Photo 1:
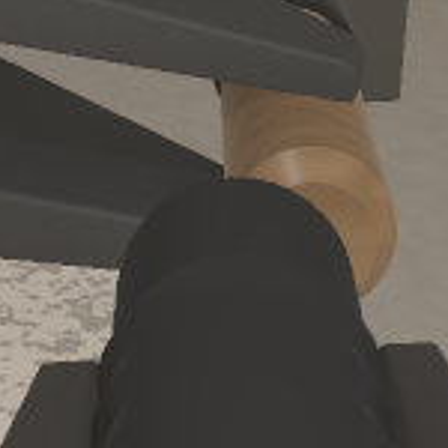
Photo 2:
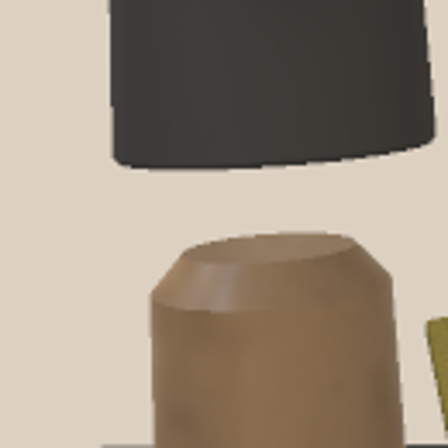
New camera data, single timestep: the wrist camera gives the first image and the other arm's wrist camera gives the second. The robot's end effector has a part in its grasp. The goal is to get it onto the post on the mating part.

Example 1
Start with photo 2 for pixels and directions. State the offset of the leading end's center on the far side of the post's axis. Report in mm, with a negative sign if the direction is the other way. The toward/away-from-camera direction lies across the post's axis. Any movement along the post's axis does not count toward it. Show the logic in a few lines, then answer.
Photo 2: leading end at [275, 149], post at [269, 247]
Photo 1: leading end at [235, 292], post at [313, 244]
Let g be the gap along the axis, d the offset away from photo 2's camera, and s the offset to the right in photo 2
s ≈ 0.7 mm
In photo 2 it looks 4.9 mm out along the axis: 0.99 g + 0.14 d = 4.9
In photo 1 it looks -6.7 mm across the axis (right is positive): 0.97 d - 0.24 s = -6.7
Solving: g = 5.9 mm, d = -6.7 mm
So: -6.7
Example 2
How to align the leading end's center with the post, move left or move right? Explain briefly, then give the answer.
Leading end at [275, 149], post at [269, 247]
Gap along the axis ≈ 6.0 mm
Pushed straight on, it lands at [282, 266]
Its miss has a component of 12.0 px right
Scale that way ≈ 16.9 px/mm
Offset = 12.0 / 16.9 = 0.7 mm
So: Left
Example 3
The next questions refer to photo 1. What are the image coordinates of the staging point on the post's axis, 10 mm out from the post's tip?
[326, 324]
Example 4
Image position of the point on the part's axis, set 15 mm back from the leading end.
[242, 437]
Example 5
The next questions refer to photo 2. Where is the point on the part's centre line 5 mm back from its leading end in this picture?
[270, 57]
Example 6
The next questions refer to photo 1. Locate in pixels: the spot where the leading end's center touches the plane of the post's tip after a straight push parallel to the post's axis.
[233, 246]
